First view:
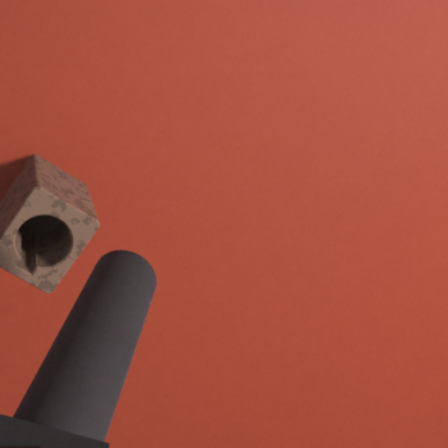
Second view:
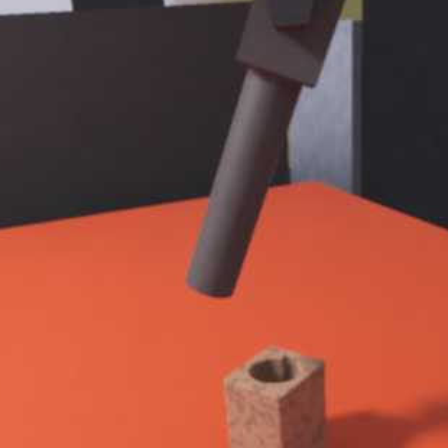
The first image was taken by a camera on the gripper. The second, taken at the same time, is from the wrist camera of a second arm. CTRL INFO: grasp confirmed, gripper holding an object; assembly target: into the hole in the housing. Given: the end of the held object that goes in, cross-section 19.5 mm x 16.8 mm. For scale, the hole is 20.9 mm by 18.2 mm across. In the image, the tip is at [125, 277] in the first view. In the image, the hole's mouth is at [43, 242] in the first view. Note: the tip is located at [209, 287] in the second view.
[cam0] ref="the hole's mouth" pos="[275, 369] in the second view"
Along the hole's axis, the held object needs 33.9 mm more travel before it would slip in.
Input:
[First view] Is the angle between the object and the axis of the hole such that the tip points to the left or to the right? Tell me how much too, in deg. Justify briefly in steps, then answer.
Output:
Tip at [125, 277]
50 mm back along its center line: [72, 398]
If it were straight, that would be at [169, 397]
The difference has a component of 94.5 px to the left
At about 5.21 px/mm, that's 94.5 / 5.21 = 18.1 mm
Its rear end leans asin(18.1 / 50) = 21° that way, so its tip points to the right
=> 21° right
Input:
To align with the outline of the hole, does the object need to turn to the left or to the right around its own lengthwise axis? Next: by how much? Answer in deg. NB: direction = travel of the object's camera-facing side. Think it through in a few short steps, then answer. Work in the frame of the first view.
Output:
Across its tip, its midline runs from [96, 272] to [154, 282]
Matched to the hole, that would run from [101, 259] to [148, 295]
So it's rolled about 32° to the left
=> 32° right
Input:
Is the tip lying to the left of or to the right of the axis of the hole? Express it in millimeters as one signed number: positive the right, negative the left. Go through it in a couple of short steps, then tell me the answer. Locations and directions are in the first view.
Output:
Tip at [125, 277], hole at [43, 242]
Gap along the axis ≈ 33.9 mm
Pushed straight in, it lands at [107, 229]
Its miss has a component of 65.3 px to the right
Scale that way ≈ 3.14 px/mm
Offset = 65.3 / 3.14 = 20.8 mm
=> 20.8
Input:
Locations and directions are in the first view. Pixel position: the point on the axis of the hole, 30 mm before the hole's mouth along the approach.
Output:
[47, 285]
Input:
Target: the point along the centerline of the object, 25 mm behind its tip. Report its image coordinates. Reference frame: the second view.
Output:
[231, 218]
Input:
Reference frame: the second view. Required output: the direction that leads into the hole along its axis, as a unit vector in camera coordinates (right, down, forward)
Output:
[0.06, 0.92, 0.39]
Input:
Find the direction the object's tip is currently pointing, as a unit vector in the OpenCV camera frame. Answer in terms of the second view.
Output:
[-0.30, 0.89, 0.35]
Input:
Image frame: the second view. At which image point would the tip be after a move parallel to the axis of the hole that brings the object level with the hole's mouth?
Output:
[217, 376]
